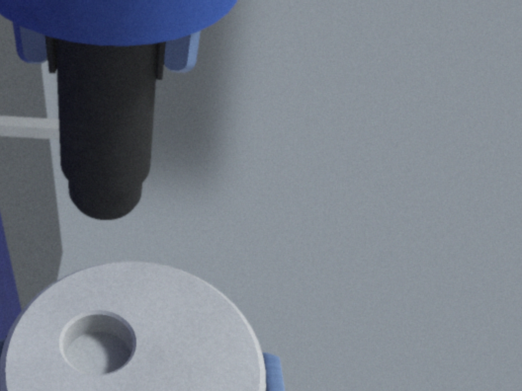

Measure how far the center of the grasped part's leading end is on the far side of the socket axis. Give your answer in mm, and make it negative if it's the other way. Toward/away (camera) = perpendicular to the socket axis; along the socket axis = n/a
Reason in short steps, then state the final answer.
Tip at (105, 197), socket at (98, 341)
Gap along the axis ≈ 26.4 mm
Pushed straight in, it lands at (105, 289)
Its miss has a component of 52.6 px farther from the camera
Scale that way ≈ 4.04 px/mm
Offset = 52.6 / 4.04 = 13.0 mm
So: +13.0

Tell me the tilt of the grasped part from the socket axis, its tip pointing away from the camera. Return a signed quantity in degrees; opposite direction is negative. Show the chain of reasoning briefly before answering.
If it were straight, the grasped part would be seen about 45° from end-on
It's seen about 47° from end-on
Its rear end leans 47 - 45 = 2° farther from the camera, so its tip points closer to the camera
So: -2

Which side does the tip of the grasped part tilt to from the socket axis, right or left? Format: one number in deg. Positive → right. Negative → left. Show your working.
Tip at (105, 197)
30 mm back along its center line: (107, 21)
If it were straight, that would be at (104, 24)
The difference has a component of 2.5 px right
At about 7.85 px/mm, that's 2.5 / 7.85 = 0.3 mm
Its rear end leans asin(0.3 / 30) = 1° that way, so its tip points left
So: -1

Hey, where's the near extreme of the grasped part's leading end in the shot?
(105, 220)

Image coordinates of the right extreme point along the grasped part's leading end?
(136, 197)
